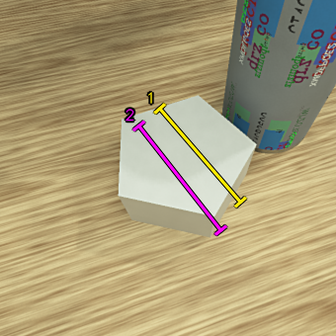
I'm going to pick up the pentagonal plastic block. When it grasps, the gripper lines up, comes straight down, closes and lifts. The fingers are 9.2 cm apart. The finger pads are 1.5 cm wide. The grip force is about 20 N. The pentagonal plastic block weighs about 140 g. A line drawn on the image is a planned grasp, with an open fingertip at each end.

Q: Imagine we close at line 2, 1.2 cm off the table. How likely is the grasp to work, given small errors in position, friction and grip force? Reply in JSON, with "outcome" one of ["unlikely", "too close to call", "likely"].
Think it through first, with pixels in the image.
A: Open fingertips: (138, 125) and (220, 230)
Way in: clear.
The fingers overlap it by 2.5 cm from their tips.
Width at the pads: 7.8 cm
Once gripped, the pads press on it about 5° from head-on.
Weight: about 140 g
Center of mass: (183, 166), 0.6 cm horizontally from the middle of where it's gripped
The pads can hold that.
Answer: {"outcome": "likely"}
